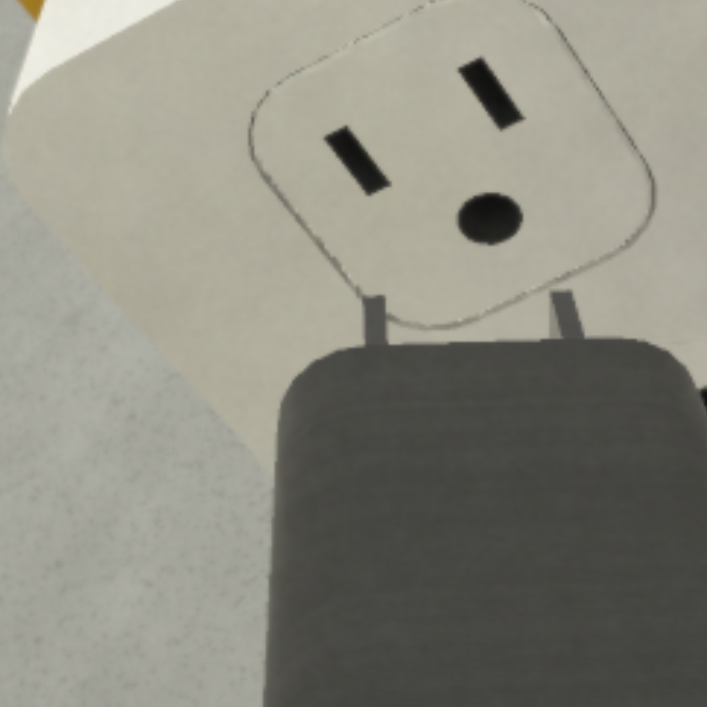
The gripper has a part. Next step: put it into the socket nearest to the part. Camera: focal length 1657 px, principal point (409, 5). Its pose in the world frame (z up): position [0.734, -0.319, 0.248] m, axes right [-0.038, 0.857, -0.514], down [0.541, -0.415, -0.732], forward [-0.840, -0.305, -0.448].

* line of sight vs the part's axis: 32°
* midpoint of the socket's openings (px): (455, 171)
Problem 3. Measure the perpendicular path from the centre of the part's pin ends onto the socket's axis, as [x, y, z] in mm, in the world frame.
[0.0, 0.3, -0.1]
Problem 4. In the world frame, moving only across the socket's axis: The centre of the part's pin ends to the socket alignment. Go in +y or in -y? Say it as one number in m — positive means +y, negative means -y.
0.000
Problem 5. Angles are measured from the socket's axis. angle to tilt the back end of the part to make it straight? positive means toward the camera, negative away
-12°
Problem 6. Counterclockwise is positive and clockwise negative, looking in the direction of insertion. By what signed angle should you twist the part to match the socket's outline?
+31°
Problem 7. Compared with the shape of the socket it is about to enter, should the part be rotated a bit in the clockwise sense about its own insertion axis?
No
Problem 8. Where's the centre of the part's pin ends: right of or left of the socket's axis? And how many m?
0.000 m
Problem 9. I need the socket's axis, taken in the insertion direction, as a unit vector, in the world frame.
[-1.00, -0.07, 0.00]
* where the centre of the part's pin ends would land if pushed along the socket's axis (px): (451, 172)
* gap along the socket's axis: 0.026 m
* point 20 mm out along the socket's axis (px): (466, 335)
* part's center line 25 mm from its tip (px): (502, 640)
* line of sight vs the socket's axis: 37°
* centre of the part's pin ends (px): (466, 396)
